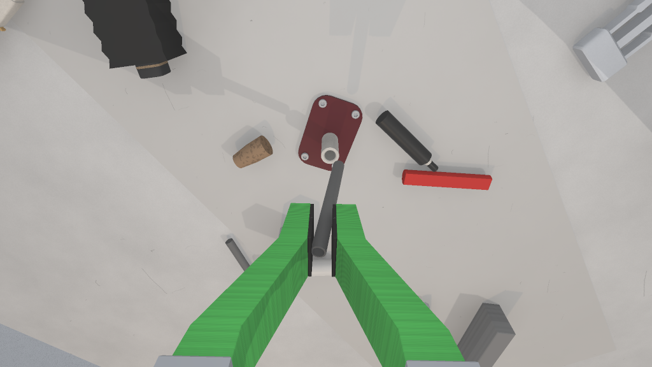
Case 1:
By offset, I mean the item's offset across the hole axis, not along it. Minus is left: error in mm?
4.8 mm
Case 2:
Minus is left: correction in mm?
-4.8 mm
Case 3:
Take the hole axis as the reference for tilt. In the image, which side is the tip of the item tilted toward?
Right
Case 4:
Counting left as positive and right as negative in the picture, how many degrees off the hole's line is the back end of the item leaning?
9°
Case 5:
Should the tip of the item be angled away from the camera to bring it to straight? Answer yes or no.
yes
